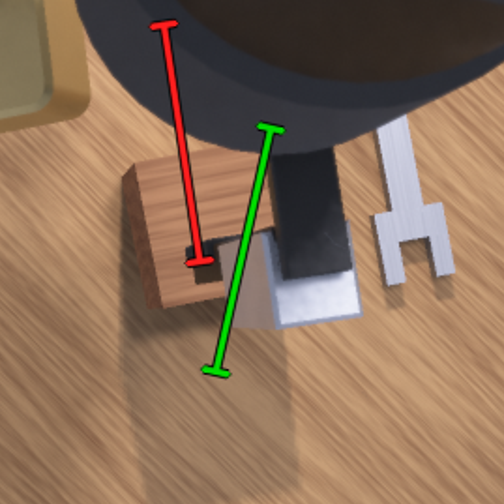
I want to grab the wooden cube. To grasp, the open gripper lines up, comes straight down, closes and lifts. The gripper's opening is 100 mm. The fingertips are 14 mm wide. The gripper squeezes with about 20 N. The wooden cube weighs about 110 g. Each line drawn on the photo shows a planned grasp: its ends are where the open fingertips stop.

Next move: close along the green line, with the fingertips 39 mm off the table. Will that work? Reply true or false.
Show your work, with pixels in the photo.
Open fingertips: (215, 371) and (270, 128)
Way in: clear.
The fingers overlap it by 18 mm from their tips.
Width at the pads: 63 mm
Once gripped, the pads press on it about 10° from head-on.
Weight: about 110 g
Center of mass: (210, 225), 16 mm horizontally from the middle of where it's gripped
The pads can hold that.
Answer: true
